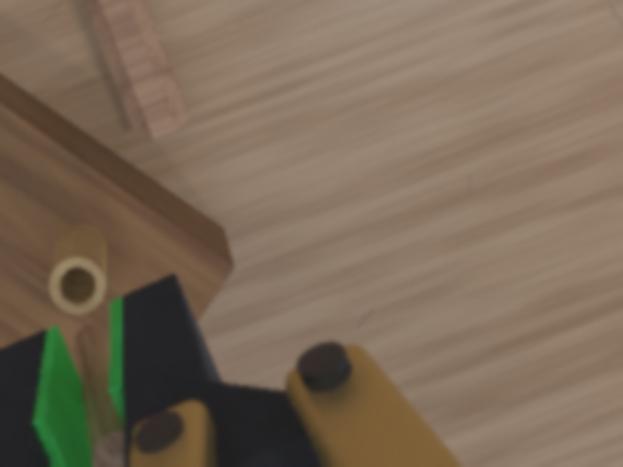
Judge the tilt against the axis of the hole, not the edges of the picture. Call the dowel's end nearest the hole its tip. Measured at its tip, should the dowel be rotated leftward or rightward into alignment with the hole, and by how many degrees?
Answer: Rightward, 5°
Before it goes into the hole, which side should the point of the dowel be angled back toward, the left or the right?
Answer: It should be angled back toward the right.
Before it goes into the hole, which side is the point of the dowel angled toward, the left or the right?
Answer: It's angled toward the left.
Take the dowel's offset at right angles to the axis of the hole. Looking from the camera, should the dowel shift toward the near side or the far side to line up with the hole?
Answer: Near side
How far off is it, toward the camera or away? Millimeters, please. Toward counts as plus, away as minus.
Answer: -2.2 mm
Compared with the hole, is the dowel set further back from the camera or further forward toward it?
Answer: Further back
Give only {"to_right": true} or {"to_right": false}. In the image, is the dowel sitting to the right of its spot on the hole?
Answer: {"to_right": true}
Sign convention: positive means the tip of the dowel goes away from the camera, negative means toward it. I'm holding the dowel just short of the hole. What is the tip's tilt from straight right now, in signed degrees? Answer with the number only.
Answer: 11
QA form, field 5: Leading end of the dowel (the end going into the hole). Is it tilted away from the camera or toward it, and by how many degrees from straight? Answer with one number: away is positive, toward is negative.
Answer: 11°
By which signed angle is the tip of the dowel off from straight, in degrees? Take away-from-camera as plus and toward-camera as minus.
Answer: +11°
